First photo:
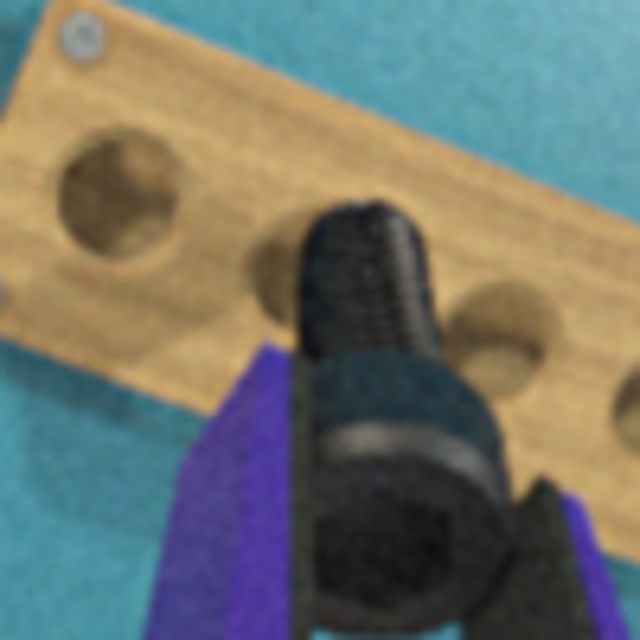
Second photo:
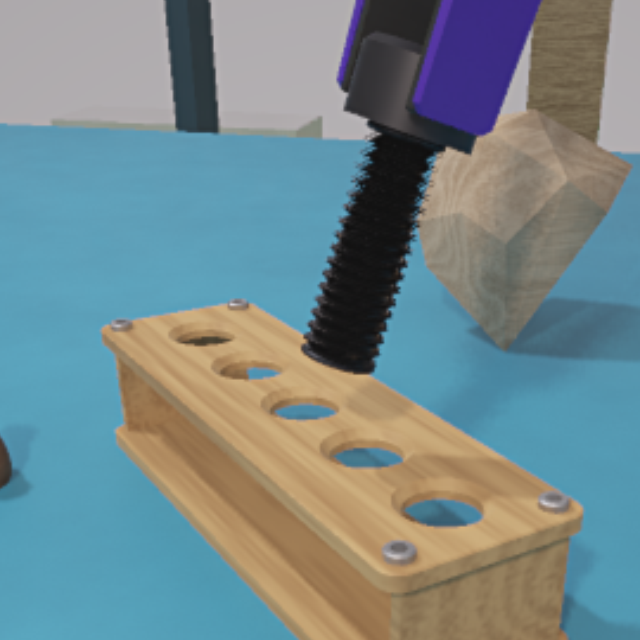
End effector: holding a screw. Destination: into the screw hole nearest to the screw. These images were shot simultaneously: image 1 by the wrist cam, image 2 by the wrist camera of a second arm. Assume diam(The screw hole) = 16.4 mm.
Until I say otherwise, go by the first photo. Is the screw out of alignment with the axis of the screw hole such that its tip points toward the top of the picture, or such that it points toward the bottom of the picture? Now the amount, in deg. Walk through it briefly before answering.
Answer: Tip at (362, 253)
50 mm back along its center line: (378, 496)
If it were straight, that would be at (479, 349)
The difference has a component of 150.1 px toward the bottom of the picture
At about 10.53 px/mm, that's 150.1 / 10.53 = 14.3 mm
Its rear end leans asin(14.3 / 50) = 17° that way, so its tip points toward the top of the picture
=> 17 degrees up

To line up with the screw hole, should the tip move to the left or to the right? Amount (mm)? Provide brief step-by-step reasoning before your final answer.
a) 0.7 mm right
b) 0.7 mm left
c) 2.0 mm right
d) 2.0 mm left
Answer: Tip at (362, 253), screw hole at (314, 281)
Gap along the axis ≈ 21.3 mm
Pushed straight in, it lands at (329, 226)
Its miss has a component of 14.9 px to the right
Scale that way ≈ 7.31 px/mm
Offset = 14.9 / 7.31 = 2.0 mm
=> d

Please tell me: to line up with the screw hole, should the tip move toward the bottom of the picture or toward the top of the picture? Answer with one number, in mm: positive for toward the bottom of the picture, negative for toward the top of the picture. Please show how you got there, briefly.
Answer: Tip at (362, 253), screw hole at (314, 281)
Gap along the axis ≈ 21.3 mm
Pushed straight in, it lands at (329, 226)
Its miss has a component of 54.0 px toward the top of the picture
Scale that way ≈ 7.3 px/mm
Offset = 54.0 / 7.3 = 7.4 mm
=> 7.4

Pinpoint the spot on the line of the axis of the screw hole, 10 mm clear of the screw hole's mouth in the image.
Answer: (328, 295)

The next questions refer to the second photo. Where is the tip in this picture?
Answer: (336, 361)

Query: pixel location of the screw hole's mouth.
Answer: (366, 447)

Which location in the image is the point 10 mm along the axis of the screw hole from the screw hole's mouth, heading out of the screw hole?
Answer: (366, 404)

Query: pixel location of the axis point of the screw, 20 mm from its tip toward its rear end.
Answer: (367, 263)

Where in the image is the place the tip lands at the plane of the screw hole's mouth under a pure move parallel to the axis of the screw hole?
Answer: (338, 457)

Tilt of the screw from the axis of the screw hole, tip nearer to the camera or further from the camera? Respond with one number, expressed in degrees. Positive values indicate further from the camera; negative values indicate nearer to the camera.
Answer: -8

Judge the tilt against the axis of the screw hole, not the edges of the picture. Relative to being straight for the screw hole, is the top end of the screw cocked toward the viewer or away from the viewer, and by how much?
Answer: Away from the viewer, 8°

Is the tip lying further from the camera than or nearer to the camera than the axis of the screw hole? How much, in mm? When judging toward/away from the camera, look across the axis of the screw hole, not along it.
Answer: 4.7 mm nearer

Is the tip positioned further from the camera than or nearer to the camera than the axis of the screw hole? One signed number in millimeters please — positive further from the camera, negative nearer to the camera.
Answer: -4.7
